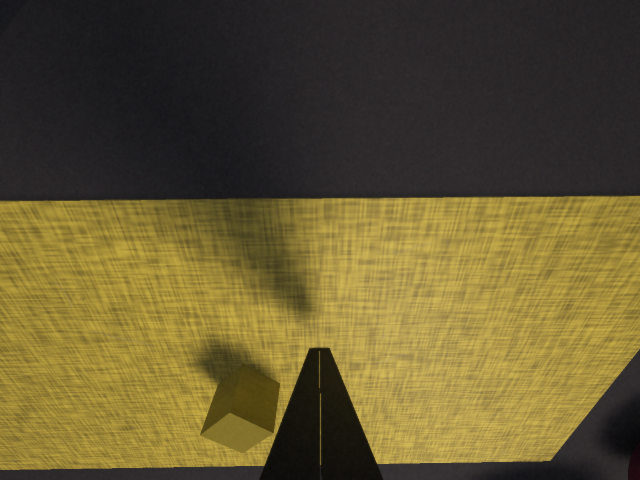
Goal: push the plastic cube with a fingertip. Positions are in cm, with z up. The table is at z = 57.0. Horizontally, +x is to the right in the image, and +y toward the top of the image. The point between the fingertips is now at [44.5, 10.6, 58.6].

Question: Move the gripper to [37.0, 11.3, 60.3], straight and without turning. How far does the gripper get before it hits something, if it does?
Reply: All the way

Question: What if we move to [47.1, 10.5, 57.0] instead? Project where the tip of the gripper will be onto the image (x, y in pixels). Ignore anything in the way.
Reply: [368, 331]

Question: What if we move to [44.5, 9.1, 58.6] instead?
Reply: [319, 375]

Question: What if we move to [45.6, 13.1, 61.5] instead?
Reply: [352, 376]
